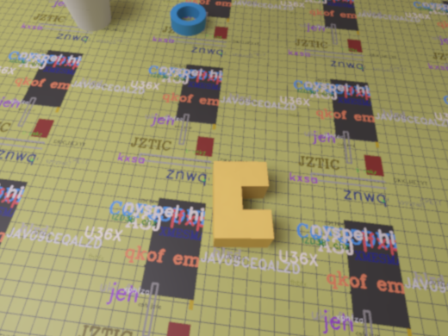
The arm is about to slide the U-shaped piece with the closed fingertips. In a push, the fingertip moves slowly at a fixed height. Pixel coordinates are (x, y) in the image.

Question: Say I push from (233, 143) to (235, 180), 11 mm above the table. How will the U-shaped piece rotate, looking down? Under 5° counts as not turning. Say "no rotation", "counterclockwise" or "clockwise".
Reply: no rotation
